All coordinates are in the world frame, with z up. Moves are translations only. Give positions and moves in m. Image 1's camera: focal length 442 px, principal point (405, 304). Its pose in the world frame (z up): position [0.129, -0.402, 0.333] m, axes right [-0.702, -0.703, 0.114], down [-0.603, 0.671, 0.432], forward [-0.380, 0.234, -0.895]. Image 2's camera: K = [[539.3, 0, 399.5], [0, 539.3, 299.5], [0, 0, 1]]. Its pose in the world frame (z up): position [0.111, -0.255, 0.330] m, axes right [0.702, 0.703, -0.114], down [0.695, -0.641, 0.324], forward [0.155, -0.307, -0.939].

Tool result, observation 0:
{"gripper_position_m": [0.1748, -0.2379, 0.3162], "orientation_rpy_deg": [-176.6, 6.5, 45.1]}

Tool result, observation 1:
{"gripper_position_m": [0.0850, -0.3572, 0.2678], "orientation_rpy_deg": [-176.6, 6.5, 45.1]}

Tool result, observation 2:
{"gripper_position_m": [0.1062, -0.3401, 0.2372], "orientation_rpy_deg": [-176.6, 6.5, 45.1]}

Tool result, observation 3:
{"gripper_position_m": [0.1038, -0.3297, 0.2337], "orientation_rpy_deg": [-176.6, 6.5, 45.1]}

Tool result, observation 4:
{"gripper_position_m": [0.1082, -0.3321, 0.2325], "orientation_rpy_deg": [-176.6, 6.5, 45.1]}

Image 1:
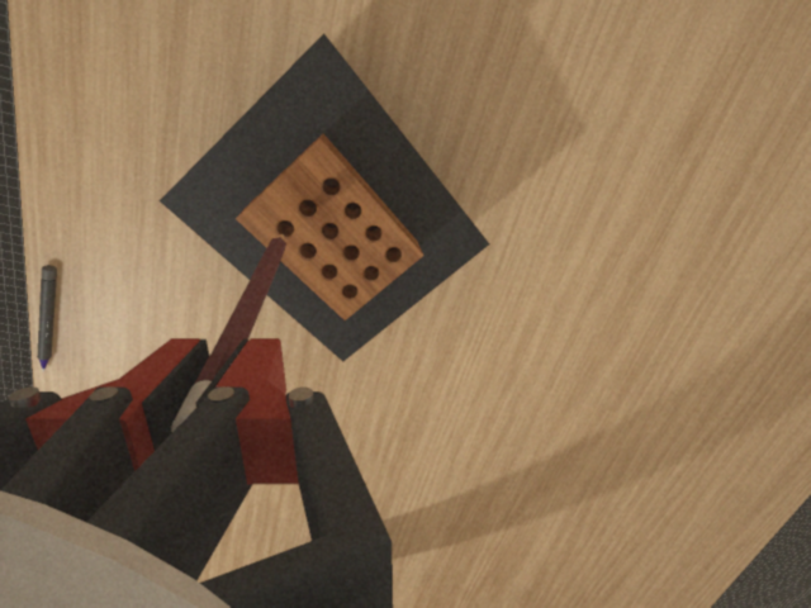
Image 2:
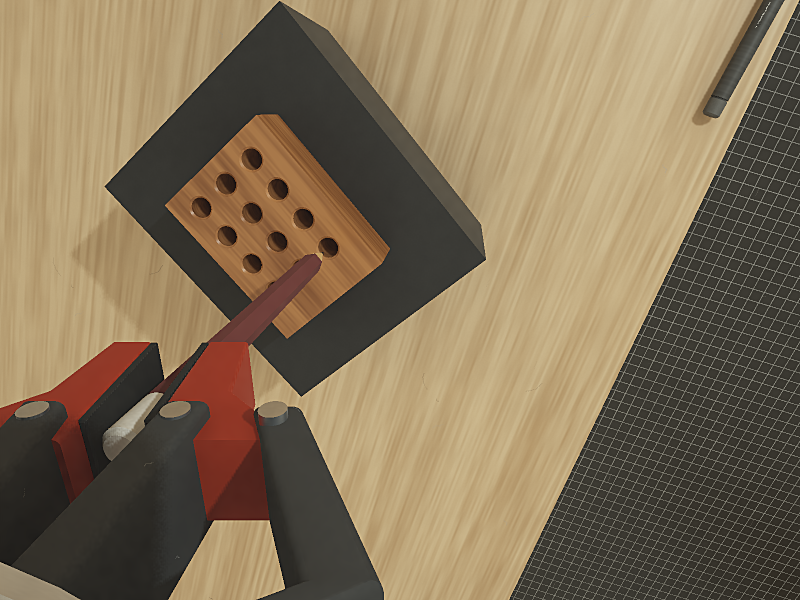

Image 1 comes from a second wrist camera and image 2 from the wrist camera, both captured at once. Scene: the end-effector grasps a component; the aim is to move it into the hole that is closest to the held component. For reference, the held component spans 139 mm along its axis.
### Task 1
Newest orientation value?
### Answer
[-176.6, 6.5, 45.1]

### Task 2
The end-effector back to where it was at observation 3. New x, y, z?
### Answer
[0.1038, -0.3297, 0.2337]

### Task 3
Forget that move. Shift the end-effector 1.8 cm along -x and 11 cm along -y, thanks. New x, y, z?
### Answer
[0.0902, -0.4421, 0.2325]
